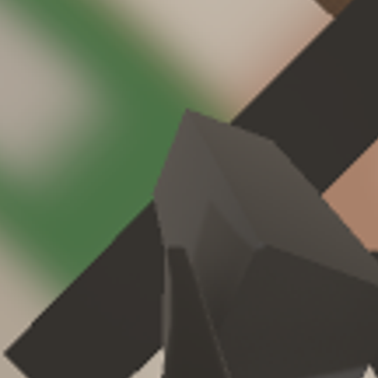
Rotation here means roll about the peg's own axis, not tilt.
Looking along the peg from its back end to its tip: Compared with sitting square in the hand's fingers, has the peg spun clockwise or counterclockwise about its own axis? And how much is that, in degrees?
Clockwise, 19°
